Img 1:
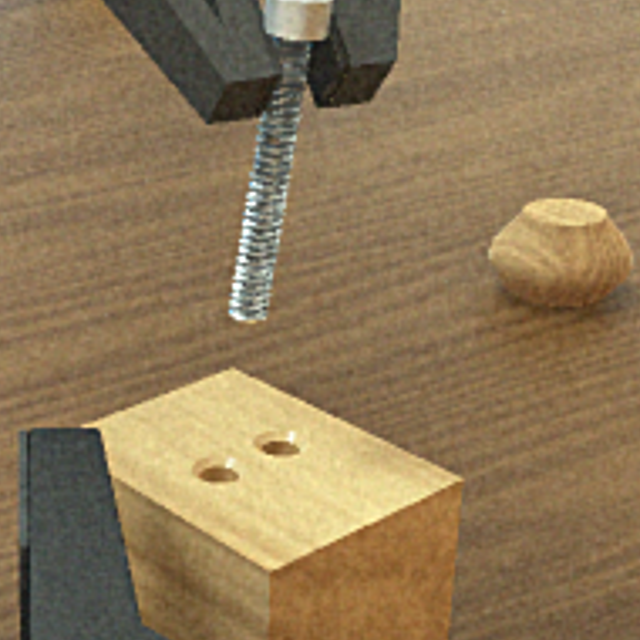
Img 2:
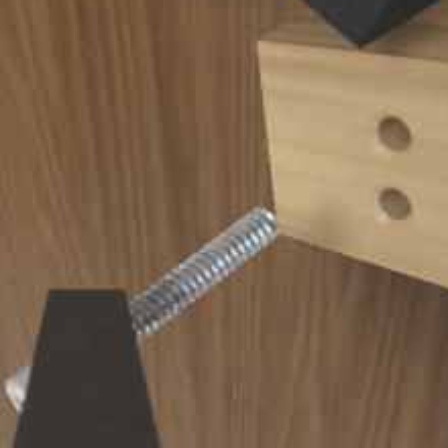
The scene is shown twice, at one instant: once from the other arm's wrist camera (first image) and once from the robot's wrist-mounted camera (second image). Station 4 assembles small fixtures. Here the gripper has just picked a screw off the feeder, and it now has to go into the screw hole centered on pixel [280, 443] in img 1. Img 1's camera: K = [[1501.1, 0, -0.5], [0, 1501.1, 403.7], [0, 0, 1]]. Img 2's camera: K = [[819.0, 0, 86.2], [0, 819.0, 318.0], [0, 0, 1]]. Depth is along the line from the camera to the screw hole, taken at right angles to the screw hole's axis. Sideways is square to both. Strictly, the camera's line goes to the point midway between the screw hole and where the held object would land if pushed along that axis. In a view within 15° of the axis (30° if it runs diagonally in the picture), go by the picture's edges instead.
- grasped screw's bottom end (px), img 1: (247, 315)
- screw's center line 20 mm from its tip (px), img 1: (278, 129)
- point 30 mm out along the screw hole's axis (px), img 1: (288, 191)
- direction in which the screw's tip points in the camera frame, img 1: [-0.07, 0.88, 0.47]
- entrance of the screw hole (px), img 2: (390, 207)
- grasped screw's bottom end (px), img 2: (267, 221)
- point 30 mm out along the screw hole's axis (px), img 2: (225, 339)
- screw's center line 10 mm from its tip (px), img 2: (200, 272)
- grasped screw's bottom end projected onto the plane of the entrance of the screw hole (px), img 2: (370, 145)
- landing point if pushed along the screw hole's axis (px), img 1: (244, 473)
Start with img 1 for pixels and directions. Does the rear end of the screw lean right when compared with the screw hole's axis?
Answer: yes
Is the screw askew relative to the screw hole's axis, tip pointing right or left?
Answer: left
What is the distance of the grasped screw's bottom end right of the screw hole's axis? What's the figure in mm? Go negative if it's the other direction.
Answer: -3.9
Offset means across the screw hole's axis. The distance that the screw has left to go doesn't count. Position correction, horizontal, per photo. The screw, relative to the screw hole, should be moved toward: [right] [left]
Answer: Right
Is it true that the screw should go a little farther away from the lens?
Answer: Yes
